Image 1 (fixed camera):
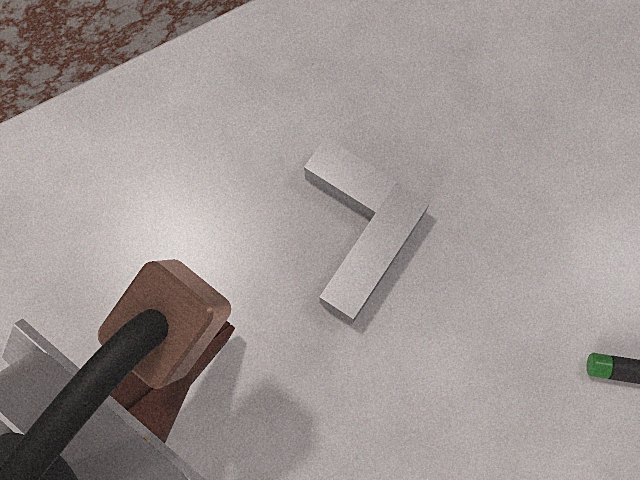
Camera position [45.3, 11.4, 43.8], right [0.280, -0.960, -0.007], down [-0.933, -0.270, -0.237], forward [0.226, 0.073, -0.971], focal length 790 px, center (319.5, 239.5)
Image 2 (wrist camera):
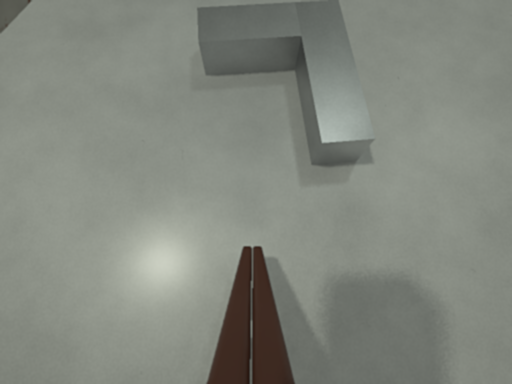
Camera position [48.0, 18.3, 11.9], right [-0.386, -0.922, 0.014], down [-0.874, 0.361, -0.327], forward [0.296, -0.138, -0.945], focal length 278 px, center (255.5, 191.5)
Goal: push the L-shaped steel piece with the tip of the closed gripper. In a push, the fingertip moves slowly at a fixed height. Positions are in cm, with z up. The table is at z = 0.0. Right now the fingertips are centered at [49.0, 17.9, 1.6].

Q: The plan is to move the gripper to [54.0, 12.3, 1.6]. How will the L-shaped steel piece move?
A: It slides, and turns counterclockwise by about 15° (seen from above).

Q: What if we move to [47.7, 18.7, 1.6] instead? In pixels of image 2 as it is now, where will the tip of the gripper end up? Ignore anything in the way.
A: [246, 301]
